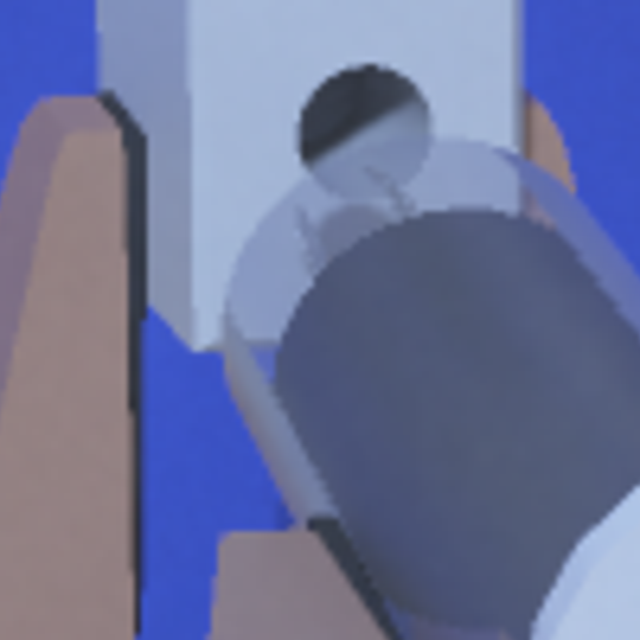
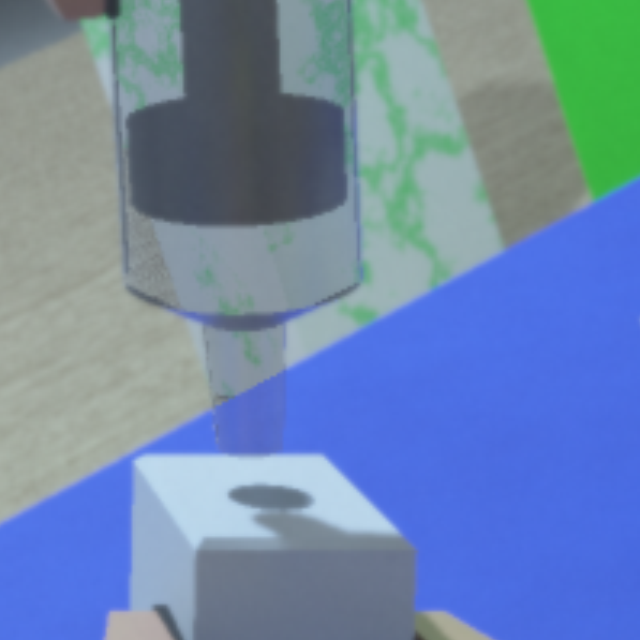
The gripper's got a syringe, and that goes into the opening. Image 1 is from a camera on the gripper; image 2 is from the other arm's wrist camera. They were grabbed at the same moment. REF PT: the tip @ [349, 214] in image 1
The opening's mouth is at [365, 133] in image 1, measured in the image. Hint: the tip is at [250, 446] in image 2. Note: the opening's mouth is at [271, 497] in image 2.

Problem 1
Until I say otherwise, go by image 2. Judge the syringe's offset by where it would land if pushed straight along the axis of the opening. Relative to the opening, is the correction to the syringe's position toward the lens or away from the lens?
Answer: Away from the lens
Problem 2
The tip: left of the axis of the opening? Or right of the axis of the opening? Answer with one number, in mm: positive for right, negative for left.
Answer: -1.6
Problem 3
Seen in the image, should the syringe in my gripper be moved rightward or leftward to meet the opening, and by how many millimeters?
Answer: Rightward, 1.6 mm
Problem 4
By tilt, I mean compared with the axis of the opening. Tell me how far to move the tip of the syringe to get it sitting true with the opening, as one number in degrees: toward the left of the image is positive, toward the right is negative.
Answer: 4°
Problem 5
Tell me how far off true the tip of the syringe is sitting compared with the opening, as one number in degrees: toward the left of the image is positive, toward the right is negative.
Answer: -4°
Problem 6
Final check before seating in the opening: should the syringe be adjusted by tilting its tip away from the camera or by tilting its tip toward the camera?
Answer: It should be adjusted by tilting its tip 6° toward the camera.
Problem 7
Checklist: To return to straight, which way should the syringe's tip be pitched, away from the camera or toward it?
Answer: The tip should be pitched 6° toward the camera.
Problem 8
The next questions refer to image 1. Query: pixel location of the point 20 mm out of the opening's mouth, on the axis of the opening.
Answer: [530, 268]
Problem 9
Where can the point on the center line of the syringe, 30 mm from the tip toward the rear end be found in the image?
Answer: [540, 512]
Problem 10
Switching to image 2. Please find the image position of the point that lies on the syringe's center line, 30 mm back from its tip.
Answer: [229, 38]
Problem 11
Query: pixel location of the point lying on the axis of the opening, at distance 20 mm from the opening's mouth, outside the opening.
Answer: [279, 228]
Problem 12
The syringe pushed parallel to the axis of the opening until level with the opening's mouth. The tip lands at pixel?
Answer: [248, 506]
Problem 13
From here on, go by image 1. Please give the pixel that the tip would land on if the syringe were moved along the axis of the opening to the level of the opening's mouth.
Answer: [316, 185]
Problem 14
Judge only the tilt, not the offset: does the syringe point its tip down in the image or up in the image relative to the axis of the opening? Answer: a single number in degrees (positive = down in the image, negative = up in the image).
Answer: -5
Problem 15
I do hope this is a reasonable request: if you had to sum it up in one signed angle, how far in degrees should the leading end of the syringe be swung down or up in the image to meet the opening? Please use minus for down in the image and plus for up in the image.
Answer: -5°
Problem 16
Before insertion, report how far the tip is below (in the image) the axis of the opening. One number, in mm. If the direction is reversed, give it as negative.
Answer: 2.3
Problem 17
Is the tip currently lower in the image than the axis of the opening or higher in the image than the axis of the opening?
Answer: Lower
